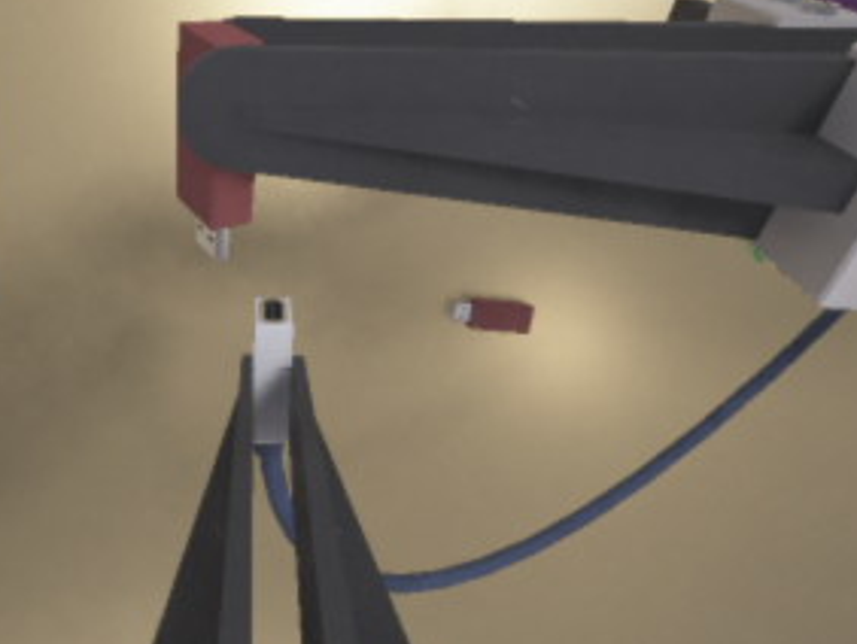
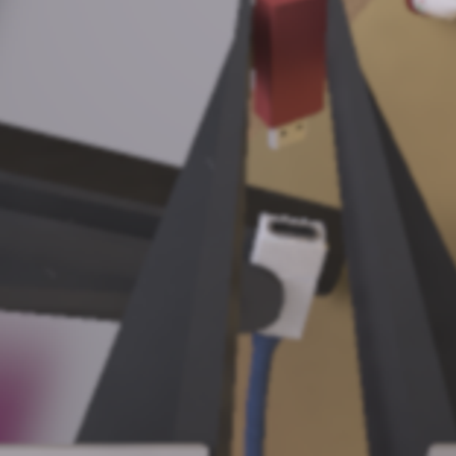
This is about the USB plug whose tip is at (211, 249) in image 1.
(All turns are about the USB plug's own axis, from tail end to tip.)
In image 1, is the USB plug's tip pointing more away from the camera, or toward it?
Away

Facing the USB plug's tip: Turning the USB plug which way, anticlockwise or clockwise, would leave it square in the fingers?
Anticlockwise

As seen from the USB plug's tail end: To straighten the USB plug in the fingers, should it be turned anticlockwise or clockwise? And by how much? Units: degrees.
30° clockwise
